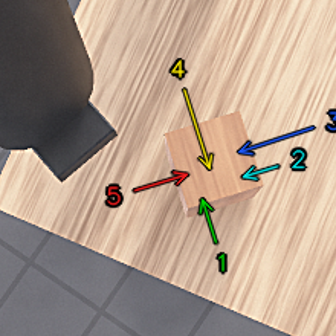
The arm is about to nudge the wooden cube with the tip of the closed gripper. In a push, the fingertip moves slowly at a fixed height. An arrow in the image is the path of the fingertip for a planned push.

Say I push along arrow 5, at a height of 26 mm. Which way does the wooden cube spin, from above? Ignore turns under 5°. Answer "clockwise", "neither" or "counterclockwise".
neither
